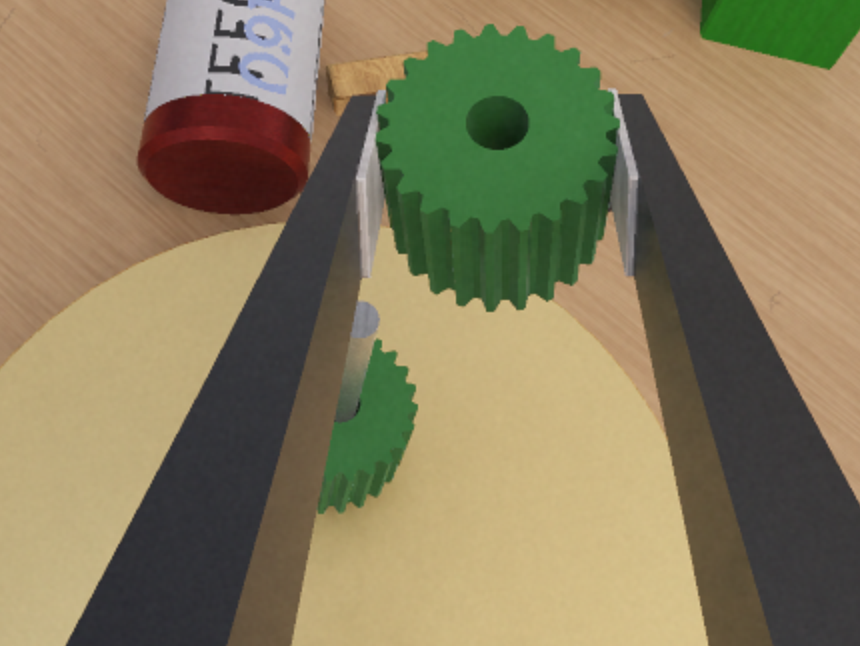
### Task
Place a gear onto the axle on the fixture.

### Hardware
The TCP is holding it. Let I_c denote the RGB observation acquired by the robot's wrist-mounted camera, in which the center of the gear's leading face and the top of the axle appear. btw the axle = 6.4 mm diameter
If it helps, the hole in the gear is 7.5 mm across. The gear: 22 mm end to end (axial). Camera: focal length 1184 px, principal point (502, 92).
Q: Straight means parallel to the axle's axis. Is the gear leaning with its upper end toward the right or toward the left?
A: Its upper end is leaning toward the left.
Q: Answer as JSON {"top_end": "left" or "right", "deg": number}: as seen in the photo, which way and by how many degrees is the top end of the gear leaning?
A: {"top_end": "left", "deg": 10}
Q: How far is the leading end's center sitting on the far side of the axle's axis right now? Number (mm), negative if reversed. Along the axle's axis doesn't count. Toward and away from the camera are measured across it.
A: +3.6
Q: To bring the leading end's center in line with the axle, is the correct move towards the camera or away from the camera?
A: Towards
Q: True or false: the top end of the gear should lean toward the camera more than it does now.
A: False
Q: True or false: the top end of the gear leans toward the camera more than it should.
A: True
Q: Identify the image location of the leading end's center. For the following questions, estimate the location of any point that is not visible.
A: (497, 210)
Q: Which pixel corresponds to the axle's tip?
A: (359, 319)
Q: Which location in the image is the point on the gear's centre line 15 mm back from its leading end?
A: (497, 153)
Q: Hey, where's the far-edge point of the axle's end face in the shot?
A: (365, 301)
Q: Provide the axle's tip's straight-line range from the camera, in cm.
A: 19.2 cm
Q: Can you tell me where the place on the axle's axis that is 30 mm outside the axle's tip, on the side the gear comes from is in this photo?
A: (379, 232)
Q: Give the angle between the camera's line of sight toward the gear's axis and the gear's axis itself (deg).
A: 28
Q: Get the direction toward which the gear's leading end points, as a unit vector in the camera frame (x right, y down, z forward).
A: [0.00, 0.55, 0.83]
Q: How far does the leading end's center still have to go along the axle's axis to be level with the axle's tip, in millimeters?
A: 39.1 mm
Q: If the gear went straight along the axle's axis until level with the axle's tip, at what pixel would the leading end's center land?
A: (452, 326)
